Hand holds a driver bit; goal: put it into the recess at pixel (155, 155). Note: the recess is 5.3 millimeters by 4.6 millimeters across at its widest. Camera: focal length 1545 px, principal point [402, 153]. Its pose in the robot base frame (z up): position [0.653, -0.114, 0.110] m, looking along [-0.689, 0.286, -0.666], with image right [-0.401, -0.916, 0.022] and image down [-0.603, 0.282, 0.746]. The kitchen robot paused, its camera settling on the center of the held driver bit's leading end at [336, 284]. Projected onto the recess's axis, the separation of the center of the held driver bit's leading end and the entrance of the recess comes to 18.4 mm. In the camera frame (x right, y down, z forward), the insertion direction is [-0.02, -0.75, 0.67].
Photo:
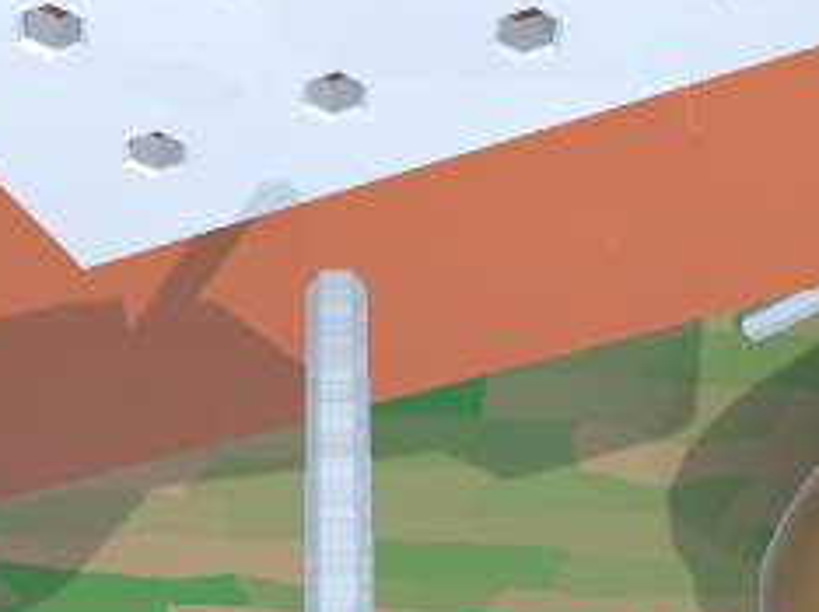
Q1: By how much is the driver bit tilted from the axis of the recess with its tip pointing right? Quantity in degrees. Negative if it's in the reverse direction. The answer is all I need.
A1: -1
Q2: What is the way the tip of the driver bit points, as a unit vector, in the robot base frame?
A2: [0.00, 0.01, -1.00]
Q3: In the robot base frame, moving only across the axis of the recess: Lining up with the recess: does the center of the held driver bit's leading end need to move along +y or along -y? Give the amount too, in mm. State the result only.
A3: +y, 17 mm
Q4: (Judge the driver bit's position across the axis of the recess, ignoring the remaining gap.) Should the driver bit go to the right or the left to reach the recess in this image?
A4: The left
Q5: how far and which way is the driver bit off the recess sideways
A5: 16 mm right
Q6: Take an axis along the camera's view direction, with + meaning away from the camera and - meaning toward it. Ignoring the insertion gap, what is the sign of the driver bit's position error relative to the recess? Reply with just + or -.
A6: -
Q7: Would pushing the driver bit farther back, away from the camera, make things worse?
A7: No
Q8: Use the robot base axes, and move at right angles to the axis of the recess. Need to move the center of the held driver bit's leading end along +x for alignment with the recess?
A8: yes
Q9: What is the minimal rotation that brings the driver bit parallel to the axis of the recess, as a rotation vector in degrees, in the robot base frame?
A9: [-1, 0, 0]
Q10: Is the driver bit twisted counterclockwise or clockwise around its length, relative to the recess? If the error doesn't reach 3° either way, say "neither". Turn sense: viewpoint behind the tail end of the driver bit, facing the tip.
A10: clockwise
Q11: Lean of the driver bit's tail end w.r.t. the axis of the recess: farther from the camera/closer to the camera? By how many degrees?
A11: 0°
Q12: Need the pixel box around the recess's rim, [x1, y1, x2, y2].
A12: [129, 136, 182, 174]
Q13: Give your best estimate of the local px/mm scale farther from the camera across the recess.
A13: 7.4
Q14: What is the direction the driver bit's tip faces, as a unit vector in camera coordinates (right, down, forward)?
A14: [-0.03, -0.74, 0.67]
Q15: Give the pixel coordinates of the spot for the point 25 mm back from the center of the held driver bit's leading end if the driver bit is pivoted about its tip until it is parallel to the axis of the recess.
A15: [334, 578]
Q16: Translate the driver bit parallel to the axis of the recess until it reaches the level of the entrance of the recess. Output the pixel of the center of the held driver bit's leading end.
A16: [338, 113]
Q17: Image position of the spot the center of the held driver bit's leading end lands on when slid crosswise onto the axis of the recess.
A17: [136, 325]
